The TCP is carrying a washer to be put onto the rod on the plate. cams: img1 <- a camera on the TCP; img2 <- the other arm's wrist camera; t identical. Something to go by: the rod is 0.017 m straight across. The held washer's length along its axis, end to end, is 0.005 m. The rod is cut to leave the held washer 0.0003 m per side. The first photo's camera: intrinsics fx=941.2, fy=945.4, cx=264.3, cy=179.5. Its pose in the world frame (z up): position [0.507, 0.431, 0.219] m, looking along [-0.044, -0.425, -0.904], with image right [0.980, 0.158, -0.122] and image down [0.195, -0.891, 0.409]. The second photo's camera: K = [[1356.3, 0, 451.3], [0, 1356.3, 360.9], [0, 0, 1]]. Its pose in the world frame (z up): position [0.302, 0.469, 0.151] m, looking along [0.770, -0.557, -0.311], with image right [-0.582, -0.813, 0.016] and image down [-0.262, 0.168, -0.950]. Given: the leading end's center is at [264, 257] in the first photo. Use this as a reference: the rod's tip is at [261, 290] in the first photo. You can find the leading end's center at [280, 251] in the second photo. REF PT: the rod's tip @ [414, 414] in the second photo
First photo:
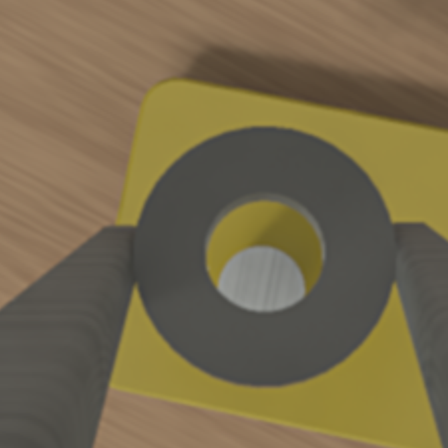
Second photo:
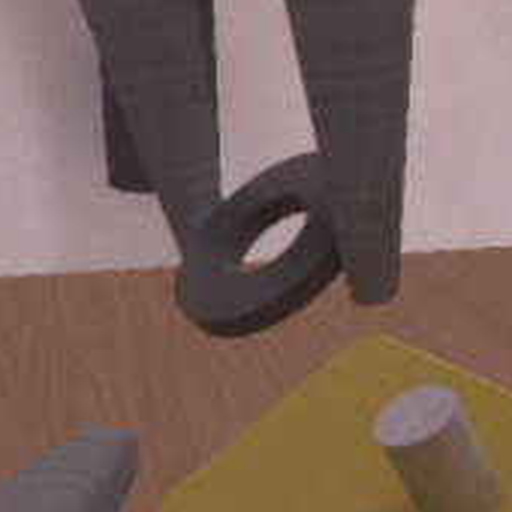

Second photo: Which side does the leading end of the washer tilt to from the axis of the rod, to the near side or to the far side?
Far side
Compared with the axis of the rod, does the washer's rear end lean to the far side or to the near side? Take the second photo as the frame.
Near side
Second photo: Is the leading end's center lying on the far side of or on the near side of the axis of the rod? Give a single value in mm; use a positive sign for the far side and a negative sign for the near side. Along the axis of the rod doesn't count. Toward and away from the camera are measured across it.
-1.6
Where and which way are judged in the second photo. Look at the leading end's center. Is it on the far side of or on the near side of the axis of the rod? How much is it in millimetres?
Near side, 1.6 mm
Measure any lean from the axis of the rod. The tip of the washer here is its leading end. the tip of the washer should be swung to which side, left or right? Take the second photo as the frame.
left
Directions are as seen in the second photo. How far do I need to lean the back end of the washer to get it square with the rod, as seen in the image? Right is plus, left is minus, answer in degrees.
10°
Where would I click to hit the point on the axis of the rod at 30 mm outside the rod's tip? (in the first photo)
[255, 296]
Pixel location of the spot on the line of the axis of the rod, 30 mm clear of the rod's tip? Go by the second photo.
[347, 292]
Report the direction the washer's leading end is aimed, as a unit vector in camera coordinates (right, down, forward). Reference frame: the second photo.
[0.51, 0.61, 0.61]
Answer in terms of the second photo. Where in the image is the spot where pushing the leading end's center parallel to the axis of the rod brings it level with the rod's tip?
[386, 436]
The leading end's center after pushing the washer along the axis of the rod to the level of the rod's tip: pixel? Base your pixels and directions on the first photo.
[271, 257]
